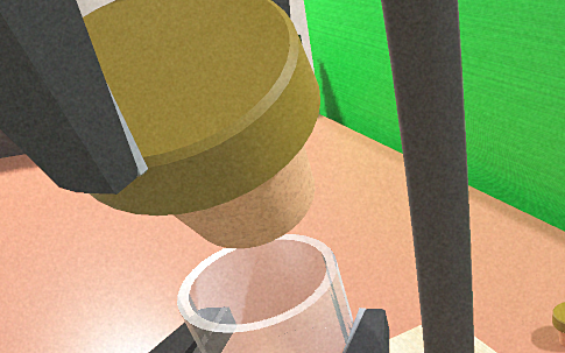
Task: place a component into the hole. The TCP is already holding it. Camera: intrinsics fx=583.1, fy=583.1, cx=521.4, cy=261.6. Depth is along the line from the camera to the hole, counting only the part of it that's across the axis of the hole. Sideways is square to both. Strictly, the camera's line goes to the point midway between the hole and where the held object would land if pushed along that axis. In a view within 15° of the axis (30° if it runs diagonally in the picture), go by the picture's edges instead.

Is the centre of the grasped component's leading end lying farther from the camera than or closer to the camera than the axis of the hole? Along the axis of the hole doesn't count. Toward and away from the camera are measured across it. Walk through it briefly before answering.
Leading end at (253, 197), hole at (259, 278)
Gap along the axis ≈ 21.3 mm
Pushed straight in, it lands at (283, 279)
Its miss has a component of 9.1 px closer to the camera
Scale that way ≈ 2.69 px/mm
Offset = 9.1 / 2.69 = 3.4 mm
Answer: Closer

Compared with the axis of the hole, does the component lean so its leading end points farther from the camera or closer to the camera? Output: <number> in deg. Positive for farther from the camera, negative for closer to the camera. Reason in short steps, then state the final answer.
If it were straight, the component would be seen about 61° from end-on
It's seen about 44° from end-on
Its tail end leans 61 - 44 = 17° closer to the camera, so its leading end points farther from the camera
Answer: +17

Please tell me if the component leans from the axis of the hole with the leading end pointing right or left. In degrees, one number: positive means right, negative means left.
+10
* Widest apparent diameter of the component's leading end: 128 px
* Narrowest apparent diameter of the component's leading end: 91 px
